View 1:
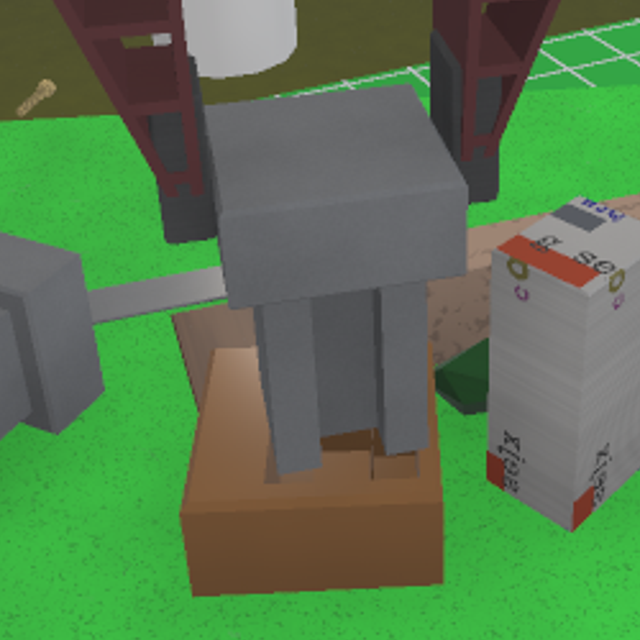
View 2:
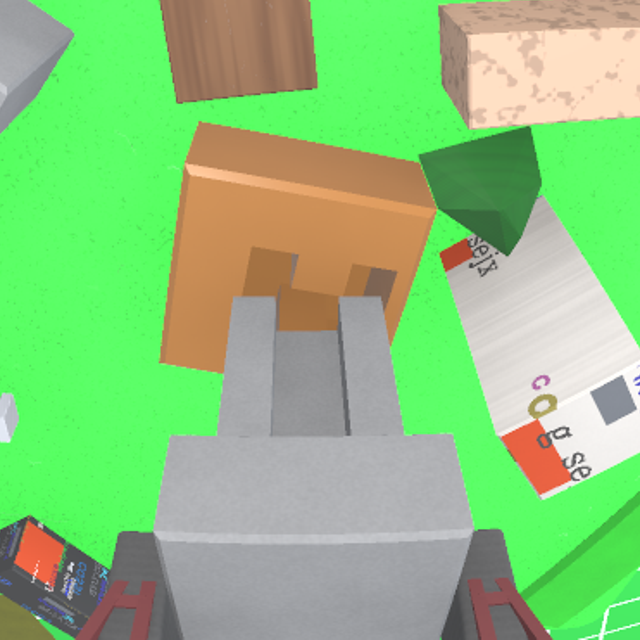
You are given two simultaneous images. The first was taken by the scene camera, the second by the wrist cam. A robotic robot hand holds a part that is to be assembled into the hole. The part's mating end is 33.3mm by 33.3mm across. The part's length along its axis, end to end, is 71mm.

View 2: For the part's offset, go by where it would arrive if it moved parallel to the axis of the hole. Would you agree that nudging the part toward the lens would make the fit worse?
No

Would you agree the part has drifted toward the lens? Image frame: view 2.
No

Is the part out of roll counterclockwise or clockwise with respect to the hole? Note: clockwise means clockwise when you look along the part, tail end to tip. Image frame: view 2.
counterclockwise

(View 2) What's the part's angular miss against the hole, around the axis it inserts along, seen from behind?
11.4 degrees counterclockwise

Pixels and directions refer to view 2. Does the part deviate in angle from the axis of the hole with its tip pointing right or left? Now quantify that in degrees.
0.0°
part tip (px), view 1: (341, 412)
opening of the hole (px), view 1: (343, 428)
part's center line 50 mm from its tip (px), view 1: (330, 228)
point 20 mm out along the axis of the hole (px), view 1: (339, 361)
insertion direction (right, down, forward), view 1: [-0.01, 0.87, 0.49]
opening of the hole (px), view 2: (310, 318)
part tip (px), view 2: (306, 354)
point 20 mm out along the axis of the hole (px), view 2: (311, 372)
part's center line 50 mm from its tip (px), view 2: (310, 523)
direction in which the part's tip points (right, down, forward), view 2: [0.00, -0.49, 0.87]
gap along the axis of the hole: 8.7 mm
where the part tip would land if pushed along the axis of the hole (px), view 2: (306, 332)
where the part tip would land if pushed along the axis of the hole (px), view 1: (342, 440)

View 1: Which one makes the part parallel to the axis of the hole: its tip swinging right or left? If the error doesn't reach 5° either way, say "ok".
ok
